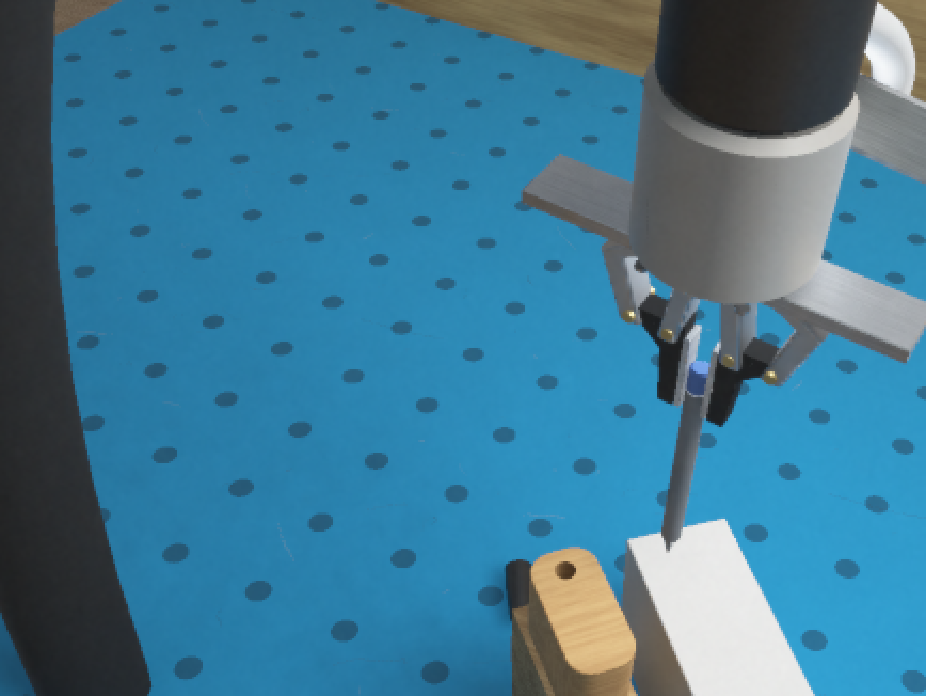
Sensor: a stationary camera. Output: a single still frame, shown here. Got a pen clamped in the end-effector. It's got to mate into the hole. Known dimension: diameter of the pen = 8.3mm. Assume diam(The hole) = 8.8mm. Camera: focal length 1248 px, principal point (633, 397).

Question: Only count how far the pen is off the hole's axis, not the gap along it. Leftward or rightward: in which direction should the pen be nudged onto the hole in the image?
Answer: Leftward

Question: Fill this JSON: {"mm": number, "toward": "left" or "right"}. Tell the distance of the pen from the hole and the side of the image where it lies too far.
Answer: {"mm": 40.6, "toward": "right"}

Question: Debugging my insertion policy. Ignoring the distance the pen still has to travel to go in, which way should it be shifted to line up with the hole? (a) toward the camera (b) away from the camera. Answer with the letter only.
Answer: a

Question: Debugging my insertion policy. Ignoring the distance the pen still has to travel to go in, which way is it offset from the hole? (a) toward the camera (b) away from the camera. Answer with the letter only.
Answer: b
